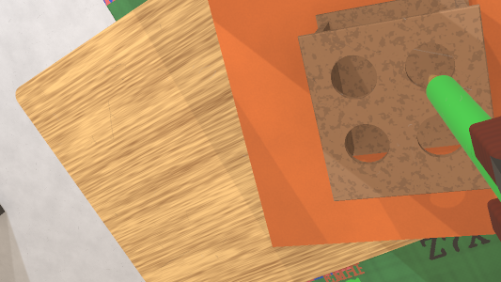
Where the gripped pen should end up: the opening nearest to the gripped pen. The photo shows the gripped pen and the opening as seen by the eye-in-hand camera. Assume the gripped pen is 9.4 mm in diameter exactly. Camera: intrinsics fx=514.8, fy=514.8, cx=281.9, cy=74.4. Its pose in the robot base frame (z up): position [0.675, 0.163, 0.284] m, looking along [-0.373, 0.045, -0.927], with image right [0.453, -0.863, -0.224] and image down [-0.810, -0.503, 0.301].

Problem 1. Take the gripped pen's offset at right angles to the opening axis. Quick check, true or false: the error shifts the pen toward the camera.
False

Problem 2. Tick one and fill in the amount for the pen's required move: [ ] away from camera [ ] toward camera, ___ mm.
Toward camera, 2 mm

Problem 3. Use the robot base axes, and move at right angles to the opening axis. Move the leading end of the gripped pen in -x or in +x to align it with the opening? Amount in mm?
+x, 1 mm

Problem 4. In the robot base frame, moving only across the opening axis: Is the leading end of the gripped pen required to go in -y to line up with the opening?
No

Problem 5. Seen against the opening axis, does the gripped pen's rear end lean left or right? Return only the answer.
Right

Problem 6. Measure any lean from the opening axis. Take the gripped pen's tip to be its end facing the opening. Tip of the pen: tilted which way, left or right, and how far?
10.8° to the left

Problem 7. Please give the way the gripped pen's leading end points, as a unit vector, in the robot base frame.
[-0.11, 0.15, -0.98]

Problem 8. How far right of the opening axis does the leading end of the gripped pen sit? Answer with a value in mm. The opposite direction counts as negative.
0
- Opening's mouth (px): (429, 66)
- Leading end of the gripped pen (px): (429, 75)
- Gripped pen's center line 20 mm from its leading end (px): (446, 95)
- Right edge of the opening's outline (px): (455, 62)
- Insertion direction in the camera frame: [0.22, -0.30, 0.93]
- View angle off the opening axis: 16.8°
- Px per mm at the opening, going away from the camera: 2.9
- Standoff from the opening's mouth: 5 mm
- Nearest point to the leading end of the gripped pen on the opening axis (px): (430, 70)
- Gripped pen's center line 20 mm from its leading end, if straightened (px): (432, 96)
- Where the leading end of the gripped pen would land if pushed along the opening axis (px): (429, 70)
